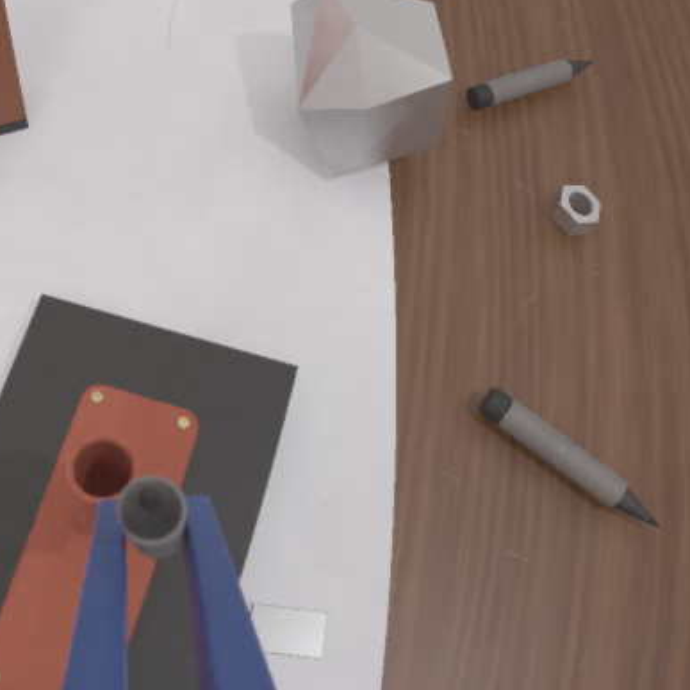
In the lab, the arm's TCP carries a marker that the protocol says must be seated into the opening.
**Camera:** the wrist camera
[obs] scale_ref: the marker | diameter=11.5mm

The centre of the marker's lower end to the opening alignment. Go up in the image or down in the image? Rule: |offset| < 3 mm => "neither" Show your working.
Bottom at (157, 536), opening at (102, 468)
Gap along the axis ≈ 1.8 mm
Pushed straight in, it lands at (156, 537)
Its miss has a component of 70.5 px down in the image
Scale that way ≈ 3.9 px/mm
Offset = 70.5 / 3.9 = 18.1 mm
Answer: Up
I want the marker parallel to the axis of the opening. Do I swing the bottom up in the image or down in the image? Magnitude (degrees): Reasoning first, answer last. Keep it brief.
Bottom at (157, 536)
50 mm back along its center line: (153, 518)
If it were straight, that would be at (162, 490)
The difference has a component of 27.3 px down in the image
At about 5.35 px/mm, that's 27.3 / 5.35 = 5.1 mm
Its top leans asin(5.1 / 50) = 6° that way, so its bottom points up in the image
Answer: 6° down
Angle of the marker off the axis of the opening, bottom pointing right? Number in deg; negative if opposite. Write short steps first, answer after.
Bottom at (157, 536)
50 mm back along its center line: (153, 518)
If it were straight, that would be at (162, 490)
The difference has a component of 9.7 px left
At about 5.53 px/mm, that's 9.7 / 5.53 = 1.8 mm
Its top leans asin(1.8 / 50) = 2° that way, so its bottom points right
Answer: 2
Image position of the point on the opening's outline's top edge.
(102, 439)
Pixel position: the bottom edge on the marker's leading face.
(157, 555)
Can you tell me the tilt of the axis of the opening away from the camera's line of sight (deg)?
15
